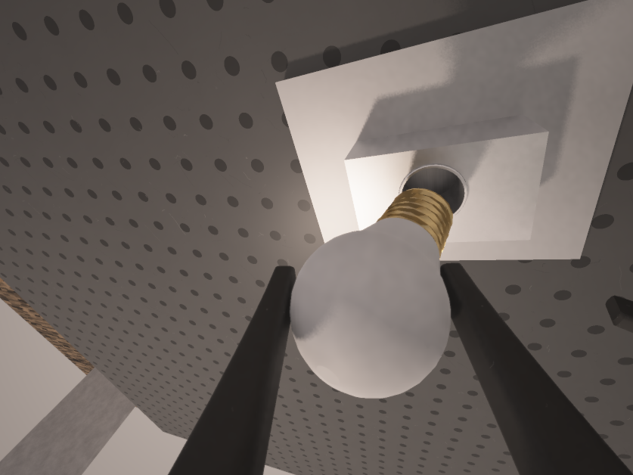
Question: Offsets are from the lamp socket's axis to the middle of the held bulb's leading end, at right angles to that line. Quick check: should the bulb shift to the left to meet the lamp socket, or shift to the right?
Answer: It should shift to the right.
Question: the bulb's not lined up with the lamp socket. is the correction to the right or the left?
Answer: to the right
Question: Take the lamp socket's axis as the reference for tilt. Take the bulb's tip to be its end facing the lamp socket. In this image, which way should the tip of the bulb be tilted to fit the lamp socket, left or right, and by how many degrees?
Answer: Left, 15.5 degrees
